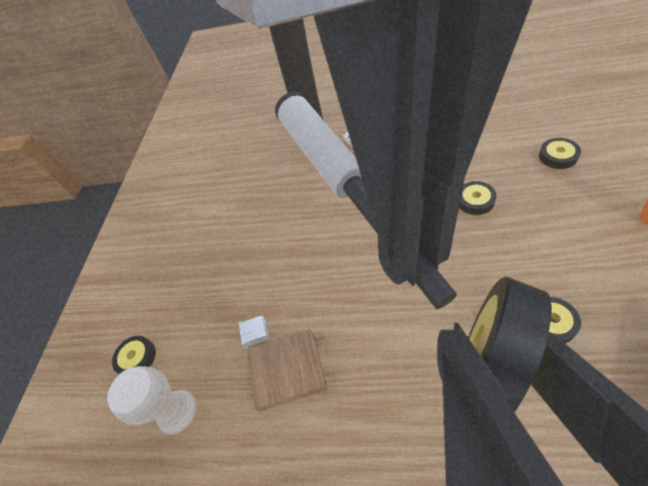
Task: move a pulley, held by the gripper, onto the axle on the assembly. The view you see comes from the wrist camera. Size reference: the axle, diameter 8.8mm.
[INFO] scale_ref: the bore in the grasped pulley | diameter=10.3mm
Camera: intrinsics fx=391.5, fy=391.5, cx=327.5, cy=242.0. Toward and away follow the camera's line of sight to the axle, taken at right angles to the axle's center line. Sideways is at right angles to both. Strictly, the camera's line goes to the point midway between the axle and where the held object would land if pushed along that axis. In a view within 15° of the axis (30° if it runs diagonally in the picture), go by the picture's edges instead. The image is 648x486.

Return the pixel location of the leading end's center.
[477, 339]

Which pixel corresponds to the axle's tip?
[446, 301]

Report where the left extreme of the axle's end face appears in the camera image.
[435, 309]

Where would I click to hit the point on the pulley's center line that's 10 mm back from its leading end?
[510, 354]

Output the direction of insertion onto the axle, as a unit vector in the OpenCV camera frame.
[-0.48, -0.71, 0.51]

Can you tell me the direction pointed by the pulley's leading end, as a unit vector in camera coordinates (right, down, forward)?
[-0.89, -0.37, 0.26]

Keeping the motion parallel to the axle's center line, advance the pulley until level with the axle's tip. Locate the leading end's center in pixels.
[444, 299]

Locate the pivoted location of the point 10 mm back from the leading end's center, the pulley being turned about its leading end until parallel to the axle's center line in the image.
[500, 368]

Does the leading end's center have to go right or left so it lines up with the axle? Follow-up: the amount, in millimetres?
Right, 0.1 mm

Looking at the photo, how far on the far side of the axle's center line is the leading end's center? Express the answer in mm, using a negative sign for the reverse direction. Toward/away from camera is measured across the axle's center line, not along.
-3.9

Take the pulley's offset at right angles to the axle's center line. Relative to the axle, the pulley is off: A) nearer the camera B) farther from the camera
A

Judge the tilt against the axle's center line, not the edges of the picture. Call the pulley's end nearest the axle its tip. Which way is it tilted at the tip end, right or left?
left

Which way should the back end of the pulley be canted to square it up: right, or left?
It should be canted left.
